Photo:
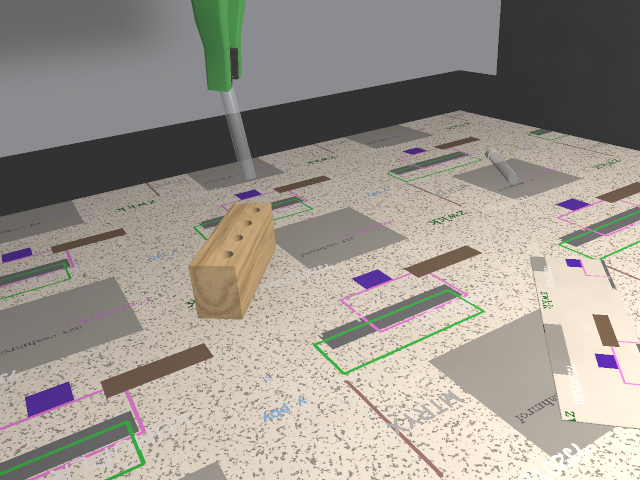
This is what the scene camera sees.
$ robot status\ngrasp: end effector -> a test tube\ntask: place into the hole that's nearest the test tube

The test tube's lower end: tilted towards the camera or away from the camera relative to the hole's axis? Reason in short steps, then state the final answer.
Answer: If it were straight, the test tube would be seen about 71° from end-on
It's seen about 87° from end-on
Its top leans 87 - 71 = 16° away from the camera, so its lower end points towards the camera
So: towards

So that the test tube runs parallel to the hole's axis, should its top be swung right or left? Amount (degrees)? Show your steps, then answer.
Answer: Lower end at x=249, y=179
50 mm back along its center line: x=231, y=110
If it were straight, that would be at x=240, y=110
The difference has a component of 9.0 px left
At about 1.45 px/mm, that's 9.0 / 1.45 = 6.2 mm
Its top leans asin(6.2 / 50) = 7° that way, so its lower end points right
So: 7 degrees right
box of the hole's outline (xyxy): [244, 207, 259, 213]
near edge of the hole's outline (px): x=252, y=213
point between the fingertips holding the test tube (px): x=225, y=82
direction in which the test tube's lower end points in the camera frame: [0.23, 0.96, 0.18]
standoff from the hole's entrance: 24.3 mm
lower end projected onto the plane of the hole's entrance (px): x=253, y=210
